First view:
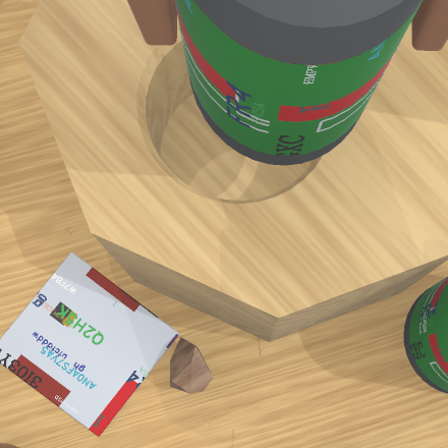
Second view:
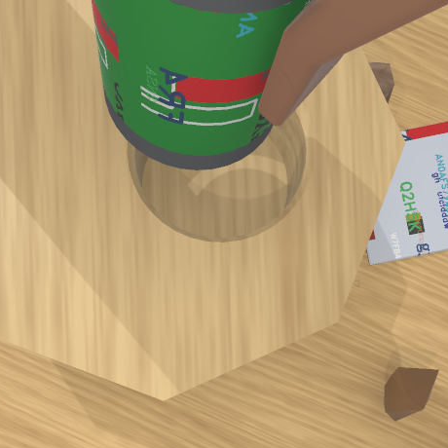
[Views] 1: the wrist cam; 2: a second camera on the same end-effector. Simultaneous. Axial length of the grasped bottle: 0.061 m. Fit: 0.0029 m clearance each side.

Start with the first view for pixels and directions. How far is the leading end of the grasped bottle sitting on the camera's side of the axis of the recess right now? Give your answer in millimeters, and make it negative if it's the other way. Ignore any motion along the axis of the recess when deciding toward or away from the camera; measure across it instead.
-0.9
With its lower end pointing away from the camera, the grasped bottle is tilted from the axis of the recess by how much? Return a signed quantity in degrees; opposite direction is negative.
9
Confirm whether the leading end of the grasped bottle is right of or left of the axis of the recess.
Right
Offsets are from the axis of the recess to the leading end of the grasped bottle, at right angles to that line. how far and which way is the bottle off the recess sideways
11.6 mm right
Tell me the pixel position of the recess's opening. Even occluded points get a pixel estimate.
(236,106)
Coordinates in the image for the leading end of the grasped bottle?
(280,73)
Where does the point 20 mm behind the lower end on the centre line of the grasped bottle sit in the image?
(290,6)
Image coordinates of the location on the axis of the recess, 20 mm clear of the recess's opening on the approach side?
(234,42)
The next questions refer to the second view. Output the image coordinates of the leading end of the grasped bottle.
(192,95)
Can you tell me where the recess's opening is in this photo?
(220,148)
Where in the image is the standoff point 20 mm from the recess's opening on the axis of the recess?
(228,99)
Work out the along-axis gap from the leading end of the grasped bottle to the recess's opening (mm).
11.6 mm
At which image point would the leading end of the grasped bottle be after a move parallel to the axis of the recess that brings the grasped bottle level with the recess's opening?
(191,124)
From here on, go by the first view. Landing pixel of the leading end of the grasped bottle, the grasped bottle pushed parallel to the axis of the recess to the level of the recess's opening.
(276,107)
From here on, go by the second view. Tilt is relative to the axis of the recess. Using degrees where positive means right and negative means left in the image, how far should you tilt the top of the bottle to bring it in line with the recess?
-4°
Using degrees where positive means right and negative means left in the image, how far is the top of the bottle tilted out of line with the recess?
4°
